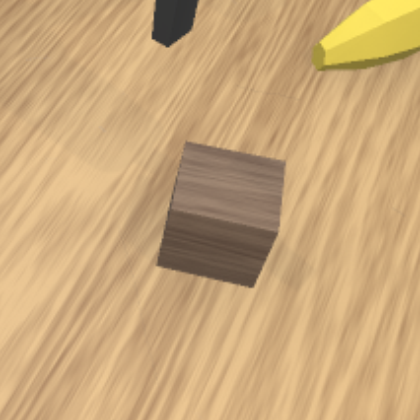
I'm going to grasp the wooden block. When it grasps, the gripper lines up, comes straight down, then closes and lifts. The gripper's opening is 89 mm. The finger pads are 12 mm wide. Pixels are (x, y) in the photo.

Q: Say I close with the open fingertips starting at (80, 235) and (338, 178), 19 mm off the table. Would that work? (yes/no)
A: yes
